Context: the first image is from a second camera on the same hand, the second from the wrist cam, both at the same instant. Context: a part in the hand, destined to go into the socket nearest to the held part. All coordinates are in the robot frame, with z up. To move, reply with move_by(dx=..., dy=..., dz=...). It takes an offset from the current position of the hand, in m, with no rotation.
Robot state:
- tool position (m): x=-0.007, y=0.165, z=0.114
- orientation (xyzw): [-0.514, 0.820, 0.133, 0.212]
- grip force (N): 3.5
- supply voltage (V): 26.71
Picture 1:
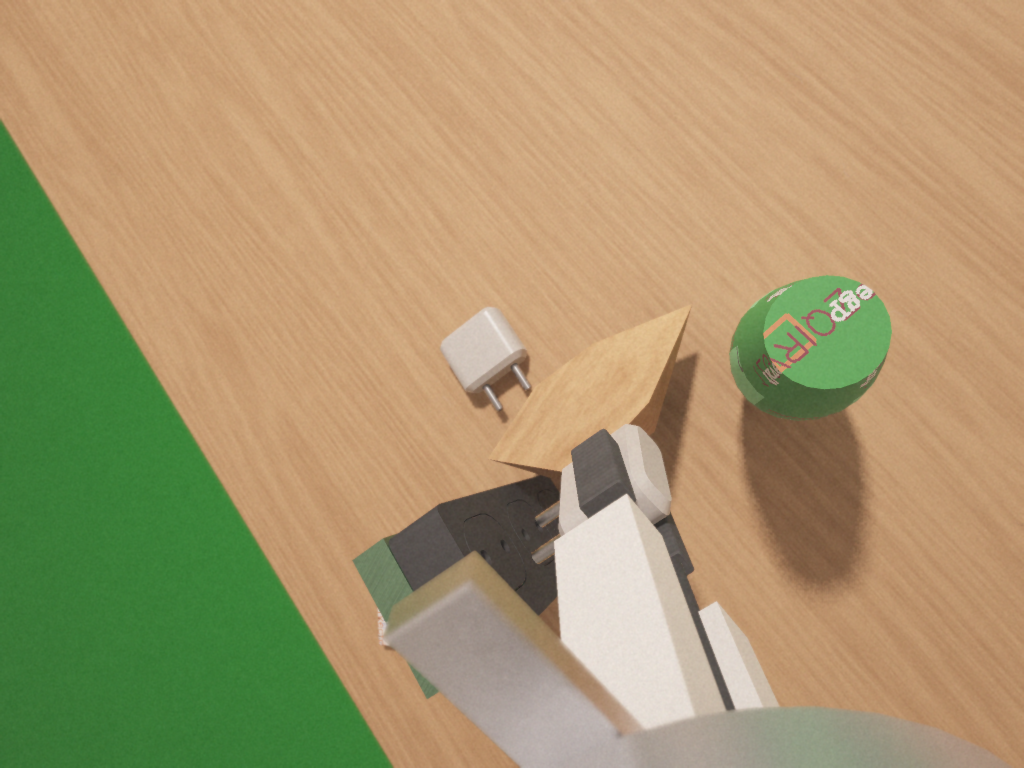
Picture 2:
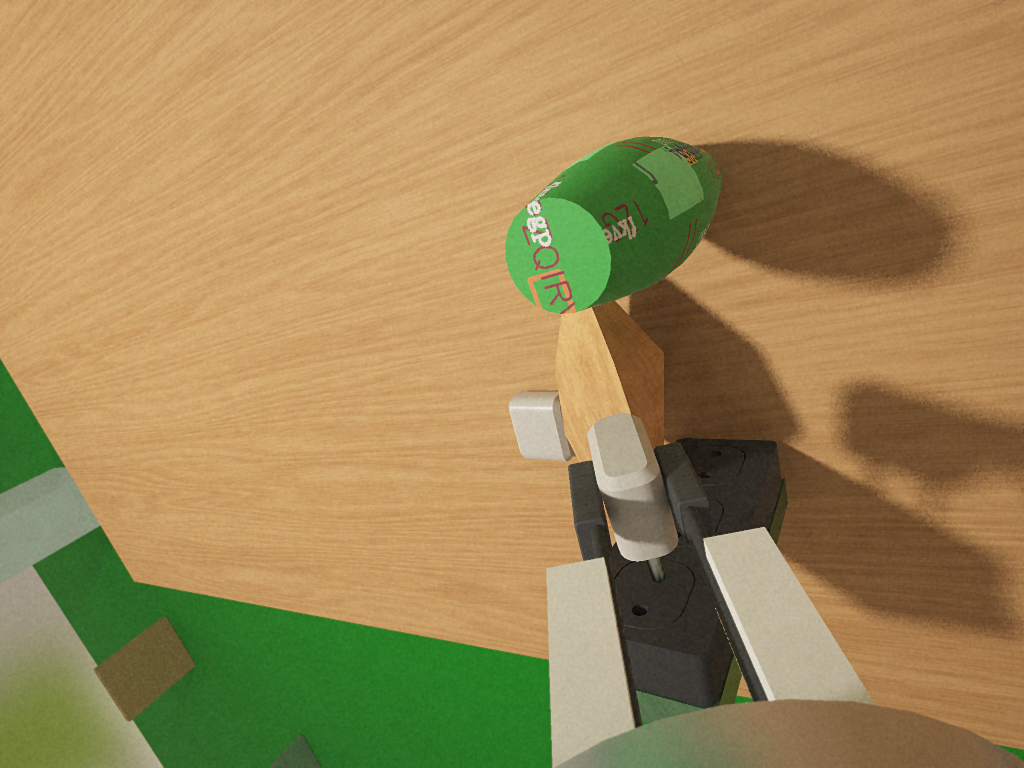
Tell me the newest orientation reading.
[-0.514, 0.820, 0.133, 0.212]
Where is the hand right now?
x=-0.007, y=0.165, z=0.114
